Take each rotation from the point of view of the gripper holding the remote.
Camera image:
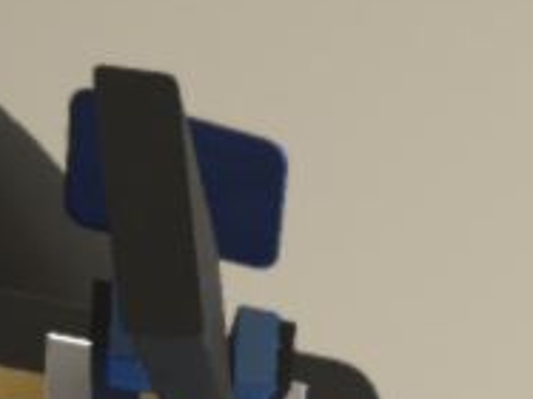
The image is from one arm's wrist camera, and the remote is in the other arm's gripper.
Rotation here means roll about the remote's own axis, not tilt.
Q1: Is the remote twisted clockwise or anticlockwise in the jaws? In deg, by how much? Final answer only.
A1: Clockwise, 8°

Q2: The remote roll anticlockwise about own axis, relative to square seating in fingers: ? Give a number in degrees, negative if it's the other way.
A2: -8
